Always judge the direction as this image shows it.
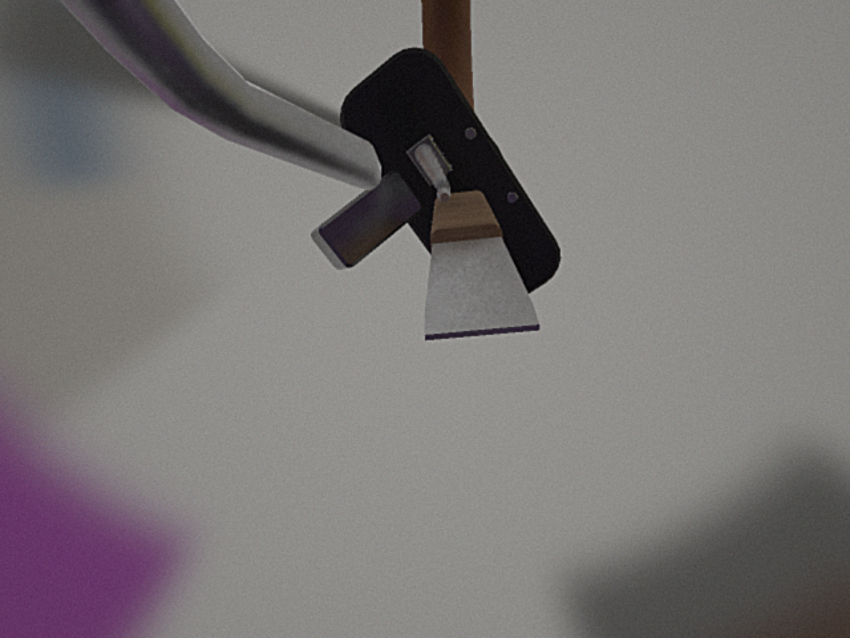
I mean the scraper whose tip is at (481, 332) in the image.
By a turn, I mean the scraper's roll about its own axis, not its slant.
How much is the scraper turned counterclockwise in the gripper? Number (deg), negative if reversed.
-29
